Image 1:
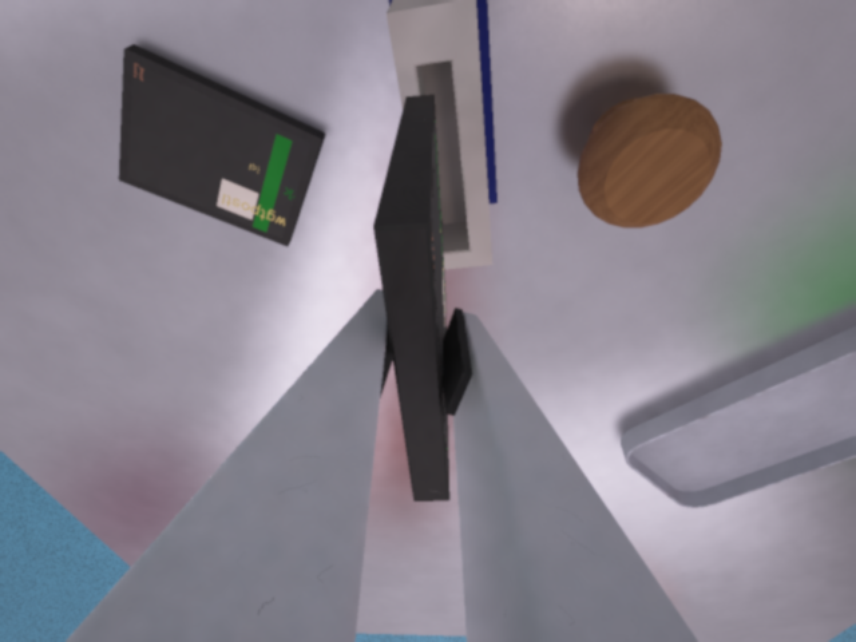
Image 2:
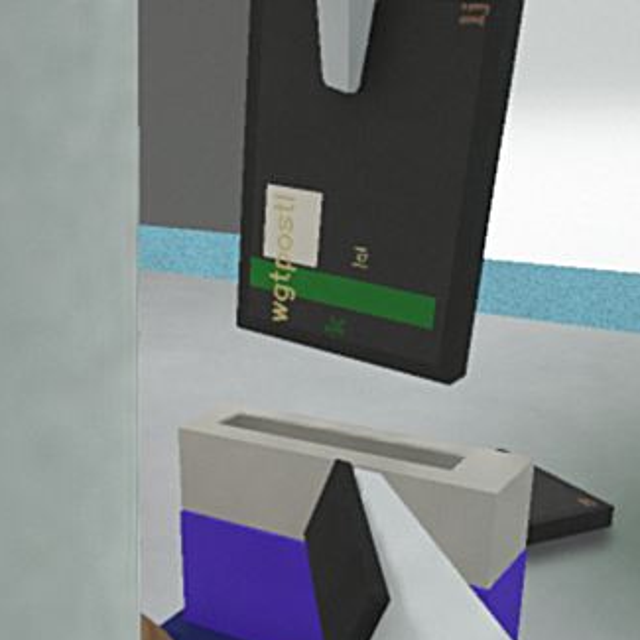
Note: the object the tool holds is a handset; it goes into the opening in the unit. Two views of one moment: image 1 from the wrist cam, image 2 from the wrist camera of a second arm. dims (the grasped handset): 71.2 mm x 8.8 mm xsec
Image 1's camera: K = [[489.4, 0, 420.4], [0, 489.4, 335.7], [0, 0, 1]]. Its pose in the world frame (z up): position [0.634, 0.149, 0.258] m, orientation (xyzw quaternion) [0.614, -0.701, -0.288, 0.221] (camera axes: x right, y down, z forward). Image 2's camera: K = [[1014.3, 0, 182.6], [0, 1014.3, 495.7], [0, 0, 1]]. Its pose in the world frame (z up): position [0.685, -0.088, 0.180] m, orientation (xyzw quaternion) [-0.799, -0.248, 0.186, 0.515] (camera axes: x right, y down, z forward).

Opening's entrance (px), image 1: [446, 170]
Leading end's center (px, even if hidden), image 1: [428, 205]
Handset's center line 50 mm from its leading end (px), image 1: [425, 276]
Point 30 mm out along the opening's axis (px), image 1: [445, 207]
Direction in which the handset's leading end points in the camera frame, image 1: [0.03, -0.60, 0.80]
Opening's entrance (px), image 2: [335, 438]
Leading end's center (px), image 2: [344, 351]
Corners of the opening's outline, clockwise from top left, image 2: [218, 422], [239, 411], [466, 454], [449, 469]
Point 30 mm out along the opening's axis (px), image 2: [338, 337]
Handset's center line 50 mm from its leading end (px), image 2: [361, 171]
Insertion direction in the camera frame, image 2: [0.04, 0.92, 0.40]
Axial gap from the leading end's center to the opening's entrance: 0.0241 m
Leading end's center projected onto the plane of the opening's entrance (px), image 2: [342, 430]
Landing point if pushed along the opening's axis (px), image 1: [430, 175]
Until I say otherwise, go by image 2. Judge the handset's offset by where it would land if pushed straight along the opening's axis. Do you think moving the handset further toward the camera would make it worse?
No
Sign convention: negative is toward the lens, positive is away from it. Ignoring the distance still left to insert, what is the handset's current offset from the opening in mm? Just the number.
6.3
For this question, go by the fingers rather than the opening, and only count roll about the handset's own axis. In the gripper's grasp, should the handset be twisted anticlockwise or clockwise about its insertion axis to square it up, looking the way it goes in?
Clockwise
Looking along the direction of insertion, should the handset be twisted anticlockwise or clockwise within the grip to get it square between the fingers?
clockwise
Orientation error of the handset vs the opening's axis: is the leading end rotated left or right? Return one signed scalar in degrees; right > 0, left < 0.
-4
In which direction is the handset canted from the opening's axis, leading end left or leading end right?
Left
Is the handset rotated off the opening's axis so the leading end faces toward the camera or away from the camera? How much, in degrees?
Away, 4°
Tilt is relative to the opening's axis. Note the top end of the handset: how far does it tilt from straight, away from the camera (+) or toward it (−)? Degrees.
-4°
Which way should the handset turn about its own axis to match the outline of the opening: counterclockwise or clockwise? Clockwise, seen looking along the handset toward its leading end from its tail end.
Counterclockwise
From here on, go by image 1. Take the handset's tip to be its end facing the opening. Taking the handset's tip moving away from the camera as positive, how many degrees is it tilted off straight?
5°
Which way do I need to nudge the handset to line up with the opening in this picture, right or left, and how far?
Right, 6.1 mm
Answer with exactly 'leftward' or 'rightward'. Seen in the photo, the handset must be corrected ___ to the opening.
rightward
